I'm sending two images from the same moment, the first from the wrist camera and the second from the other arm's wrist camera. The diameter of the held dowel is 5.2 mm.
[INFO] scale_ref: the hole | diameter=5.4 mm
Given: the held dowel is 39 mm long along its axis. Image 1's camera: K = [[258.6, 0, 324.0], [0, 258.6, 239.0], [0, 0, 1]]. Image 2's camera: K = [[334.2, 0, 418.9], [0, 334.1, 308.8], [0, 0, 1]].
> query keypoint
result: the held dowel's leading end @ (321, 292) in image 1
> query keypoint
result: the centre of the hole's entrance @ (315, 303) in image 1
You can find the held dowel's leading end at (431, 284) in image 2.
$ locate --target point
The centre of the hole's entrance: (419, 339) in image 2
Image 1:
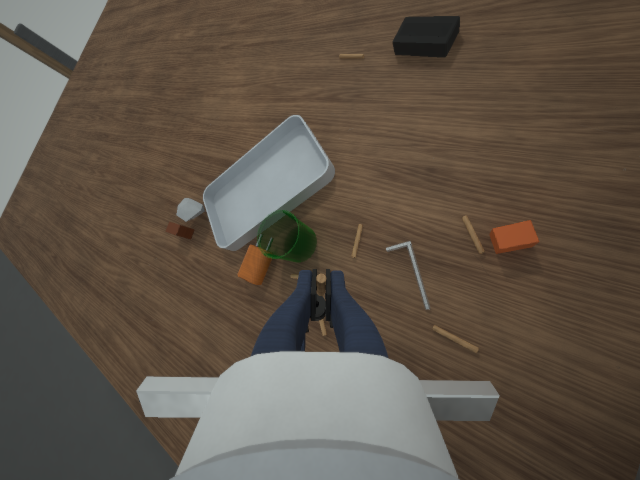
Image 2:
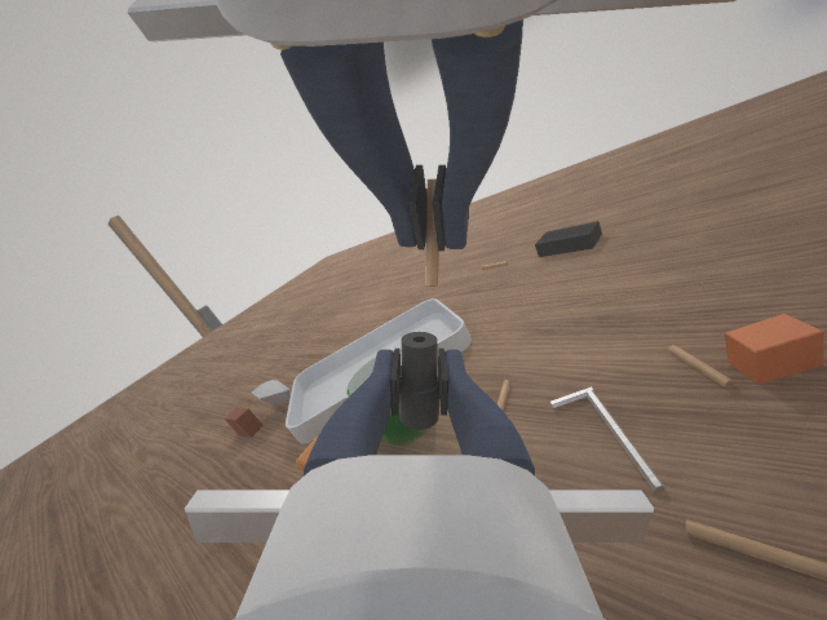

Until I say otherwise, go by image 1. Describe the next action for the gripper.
Shift the held dowel 4.2 mm left and 4.4 mm down in the image. Then slide it straight in.
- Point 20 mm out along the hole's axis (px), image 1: (314, 299)
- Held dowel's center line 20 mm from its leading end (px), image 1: (321, 286)
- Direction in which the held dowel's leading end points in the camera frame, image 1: [-0.02, 0.37, 0.93]
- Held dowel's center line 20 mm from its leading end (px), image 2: (432, 234)
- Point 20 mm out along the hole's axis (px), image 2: (419, 293)
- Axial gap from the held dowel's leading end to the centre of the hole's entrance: 22.4 mm
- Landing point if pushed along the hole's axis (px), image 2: (430, 335)
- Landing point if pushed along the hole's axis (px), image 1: (321, 297)
